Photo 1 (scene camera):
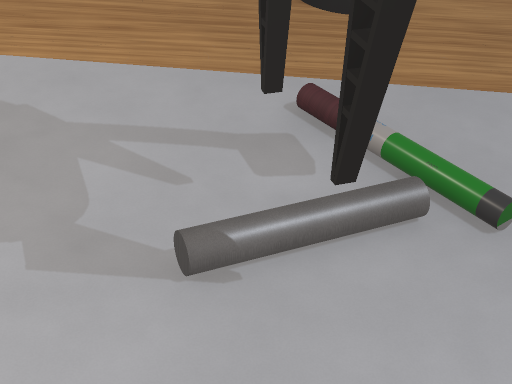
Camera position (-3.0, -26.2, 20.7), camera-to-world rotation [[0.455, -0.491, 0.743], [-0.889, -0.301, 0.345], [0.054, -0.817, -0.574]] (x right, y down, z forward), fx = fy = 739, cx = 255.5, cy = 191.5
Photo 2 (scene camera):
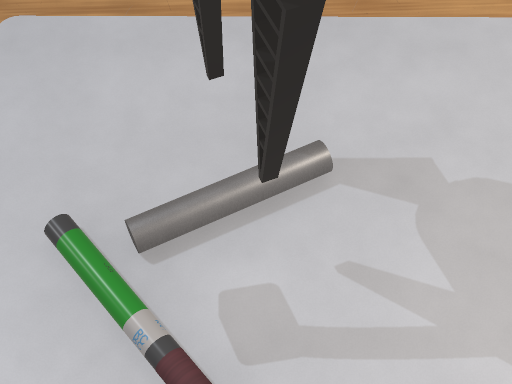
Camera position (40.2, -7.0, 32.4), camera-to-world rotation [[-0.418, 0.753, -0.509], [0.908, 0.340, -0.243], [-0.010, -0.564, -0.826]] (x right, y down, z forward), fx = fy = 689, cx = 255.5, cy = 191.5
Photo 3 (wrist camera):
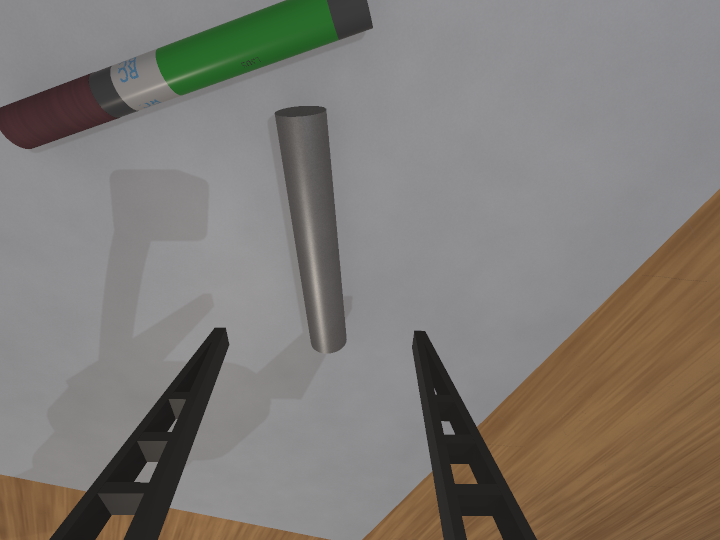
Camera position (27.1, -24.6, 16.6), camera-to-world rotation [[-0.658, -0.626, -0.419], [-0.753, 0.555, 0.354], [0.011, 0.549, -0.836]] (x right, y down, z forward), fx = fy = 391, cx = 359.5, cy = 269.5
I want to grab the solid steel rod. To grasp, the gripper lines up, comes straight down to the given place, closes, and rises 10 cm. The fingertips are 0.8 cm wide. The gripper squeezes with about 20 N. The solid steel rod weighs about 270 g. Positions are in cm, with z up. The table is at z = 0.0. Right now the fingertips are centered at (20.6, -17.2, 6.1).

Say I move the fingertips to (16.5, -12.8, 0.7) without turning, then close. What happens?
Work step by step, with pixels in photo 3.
Open fingertips: (263, 349) and (382, 350)
Their height above the table: 0.7 cm
Way in: clear.
Between the pads: nothing. They close 0.5 cm to the side of it.
Answer: The fingers miss it, and close on air.

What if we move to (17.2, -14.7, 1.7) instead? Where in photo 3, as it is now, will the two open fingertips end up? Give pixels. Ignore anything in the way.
(273, 337) and (403, 339)

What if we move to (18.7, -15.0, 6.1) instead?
(230, 388) and (398, 390)

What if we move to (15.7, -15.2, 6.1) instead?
(289, 421) and (444, 422)

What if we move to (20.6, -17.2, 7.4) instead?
(216, 364) and (418, 367)
